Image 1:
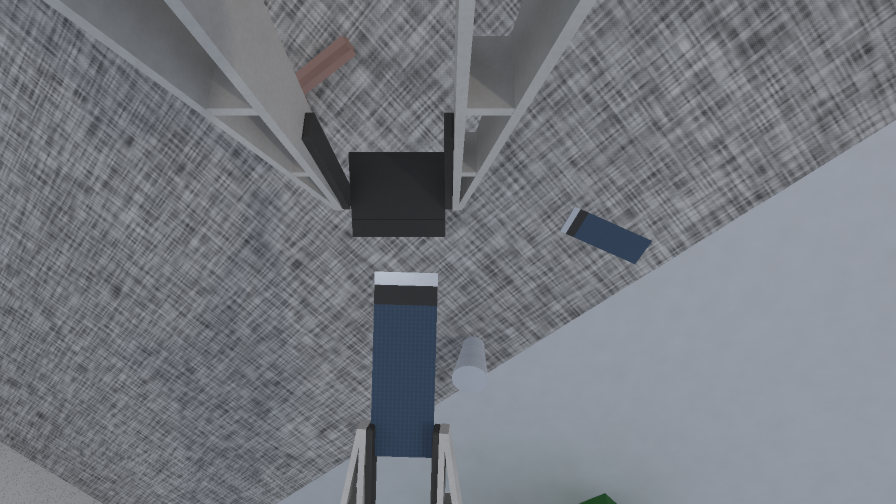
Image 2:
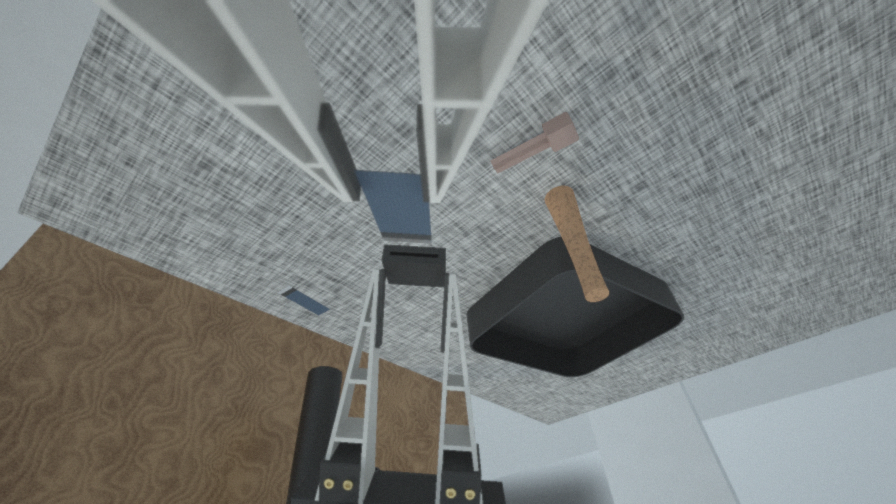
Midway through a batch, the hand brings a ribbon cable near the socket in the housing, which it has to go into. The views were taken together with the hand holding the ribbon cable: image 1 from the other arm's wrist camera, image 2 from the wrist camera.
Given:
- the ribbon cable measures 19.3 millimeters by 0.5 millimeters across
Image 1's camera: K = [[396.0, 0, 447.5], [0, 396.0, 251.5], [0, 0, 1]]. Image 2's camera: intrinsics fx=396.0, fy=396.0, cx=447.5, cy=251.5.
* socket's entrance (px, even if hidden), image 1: (400, 234)
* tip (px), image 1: (406, 272)
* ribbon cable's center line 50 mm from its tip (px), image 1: (402, 434)
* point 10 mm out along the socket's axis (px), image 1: (401, 266)
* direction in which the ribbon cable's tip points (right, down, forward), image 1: [0.03, -1.00, -0.01]
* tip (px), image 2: (407, 241)
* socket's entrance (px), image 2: (413, 254)
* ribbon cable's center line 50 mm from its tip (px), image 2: (393, 184)
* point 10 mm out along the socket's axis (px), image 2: (412, 242)
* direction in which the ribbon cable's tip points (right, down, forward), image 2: [-0.02, 0.30, 0.96]
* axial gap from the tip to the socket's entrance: 12 mm
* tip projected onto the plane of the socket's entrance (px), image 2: (410, 255)
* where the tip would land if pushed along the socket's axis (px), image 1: (405, 234)

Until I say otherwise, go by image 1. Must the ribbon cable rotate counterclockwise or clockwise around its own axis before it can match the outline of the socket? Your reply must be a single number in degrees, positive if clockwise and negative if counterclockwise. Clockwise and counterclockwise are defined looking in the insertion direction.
0

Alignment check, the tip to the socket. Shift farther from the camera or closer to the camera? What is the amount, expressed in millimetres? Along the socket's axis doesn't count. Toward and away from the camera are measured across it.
farther, 1 mm

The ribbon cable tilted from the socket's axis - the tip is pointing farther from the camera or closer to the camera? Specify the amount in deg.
farther, 12°

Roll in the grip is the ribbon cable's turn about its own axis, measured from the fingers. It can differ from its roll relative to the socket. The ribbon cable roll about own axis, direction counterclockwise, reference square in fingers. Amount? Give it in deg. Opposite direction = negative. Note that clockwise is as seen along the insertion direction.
-3

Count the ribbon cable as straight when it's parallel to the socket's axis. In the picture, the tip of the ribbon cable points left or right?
right

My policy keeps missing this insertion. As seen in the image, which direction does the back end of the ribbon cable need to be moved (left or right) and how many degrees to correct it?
Right, 3 degrees
